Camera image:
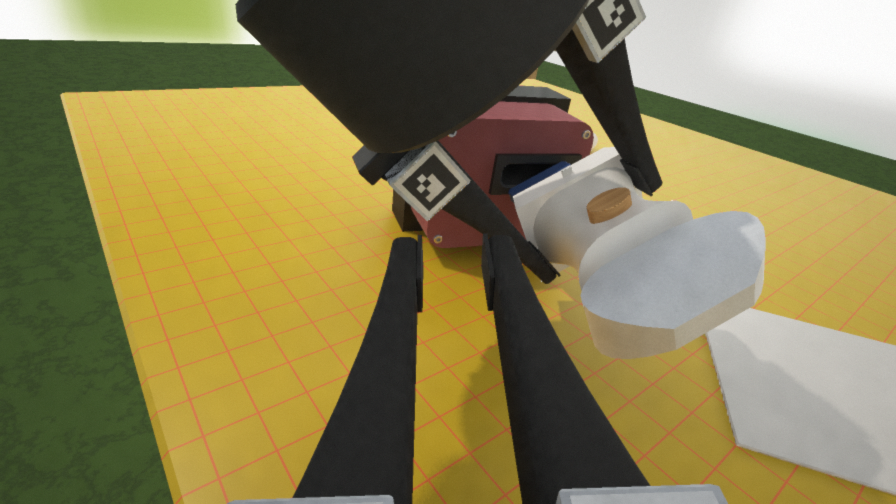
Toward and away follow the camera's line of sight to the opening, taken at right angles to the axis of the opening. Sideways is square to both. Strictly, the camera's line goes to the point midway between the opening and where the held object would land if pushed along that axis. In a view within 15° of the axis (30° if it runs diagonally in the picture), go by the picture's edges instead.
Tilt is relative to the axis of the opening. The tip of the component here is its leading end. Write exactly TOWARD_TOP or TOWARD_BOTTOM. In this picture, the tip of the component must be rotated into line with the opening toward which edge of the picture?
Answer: TOWARD_TOP

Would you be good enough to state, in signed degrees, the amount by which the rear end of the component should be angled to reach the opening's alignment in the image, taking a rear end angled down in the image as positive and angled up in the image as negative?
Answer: +2°

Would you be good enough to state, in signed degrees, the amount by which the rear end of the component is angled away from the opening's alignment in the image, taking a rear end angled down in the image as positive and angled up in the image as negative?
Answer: -2°

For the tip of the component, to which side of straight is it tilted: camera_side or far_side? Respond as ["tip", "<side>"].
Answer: ["tip", "far_side"]

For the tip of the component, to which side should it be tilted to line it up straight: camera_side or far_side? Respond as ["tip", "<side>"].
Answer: ["tip", "camera_side"]

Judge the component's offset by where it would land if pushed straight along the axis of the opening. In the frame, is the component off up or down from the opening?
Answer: down

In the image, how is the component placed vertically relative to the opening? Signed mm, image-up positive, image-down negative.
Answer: -1.6 mm

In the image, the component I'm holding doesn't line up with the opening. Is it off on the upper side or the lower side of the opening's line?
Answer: lower

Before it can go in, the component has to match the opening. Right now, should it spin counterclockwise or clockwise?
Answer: clockwise

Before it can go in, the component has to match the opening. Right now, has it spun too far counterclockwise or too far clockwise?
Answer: counterclockwise

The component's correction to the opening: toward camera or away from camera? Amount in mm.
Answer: Toward camera, 1.4 mm.

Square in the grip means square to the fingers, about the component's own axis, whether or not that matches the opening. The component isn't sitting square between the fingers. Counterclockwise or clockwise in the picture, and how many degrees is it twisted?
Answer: Clockwise, 17°

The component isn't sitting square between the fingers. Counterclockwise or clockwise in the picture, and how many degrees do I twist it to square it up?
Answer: Counterclockwise, 17°
